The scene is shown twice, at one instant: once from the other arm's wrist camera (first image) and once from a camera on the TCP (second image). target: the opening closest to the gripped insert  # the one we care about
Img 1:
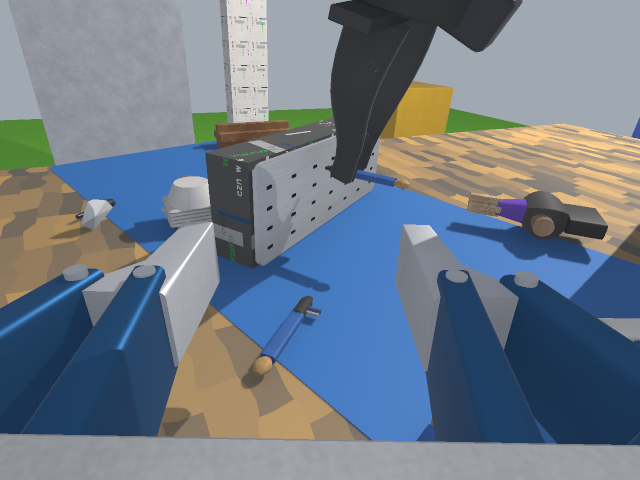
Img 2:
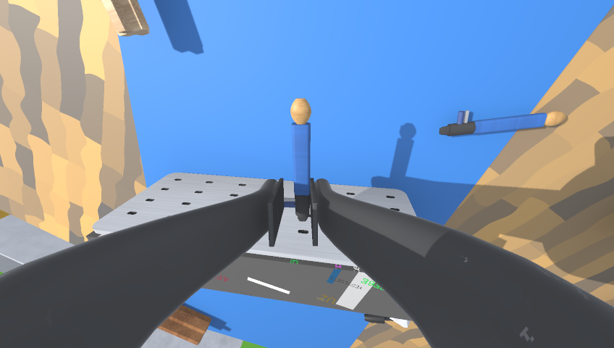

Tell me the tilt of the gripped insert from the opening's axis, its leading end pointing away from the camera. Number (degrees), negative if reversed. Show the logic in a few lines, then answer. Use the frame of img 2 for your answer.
If it were straight, the gripped insert would be seen about 49° from end-on
It's seen about 49° from end-on
Its back end leans 49 - 49 = 0°
=> 0
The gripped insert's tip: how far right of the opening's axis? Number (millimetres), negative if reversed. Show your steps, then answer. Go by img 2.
Leading end at (302,220), opening at (303,231)
Gap along the axis ≈ 9.1 mm
Pushed straight in, it lands at (302,233)
Its miss has a component of 0.4 px left
Scale that way ≈ 1.8 px/mm
Offset = 0.4 / 1.8 = 0.2 mm
=> -0.2
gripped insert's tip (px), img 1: (326,167)
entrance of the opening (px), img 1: (315,166)
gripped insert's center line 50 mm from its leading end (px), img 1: (391,181)
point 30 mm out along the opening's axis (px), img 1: (352,174)
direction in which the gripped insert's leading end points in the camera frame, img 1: [-0.86, -0.27, 0.43]
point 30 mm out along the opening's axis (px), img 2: (302,186)
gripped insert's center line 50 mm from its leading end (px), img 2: (301,128)
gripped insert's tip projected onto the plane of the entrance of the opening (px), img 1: (315,164)
